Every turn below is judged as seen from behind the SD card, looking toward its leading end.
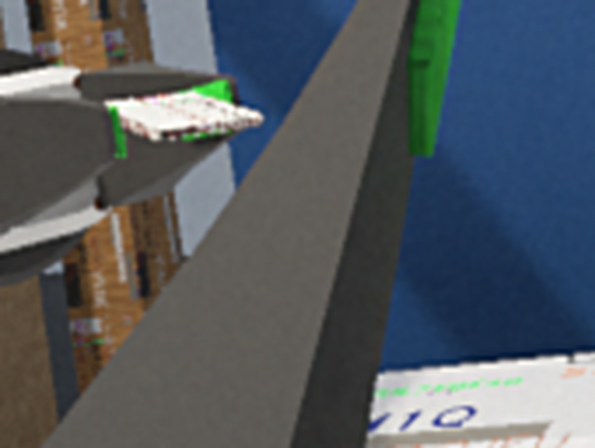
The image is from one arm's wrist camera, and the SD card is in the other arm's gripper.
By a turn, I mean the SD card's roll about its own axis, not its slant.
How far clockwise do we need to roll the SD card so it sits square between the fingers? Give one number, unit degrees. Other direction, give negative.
5
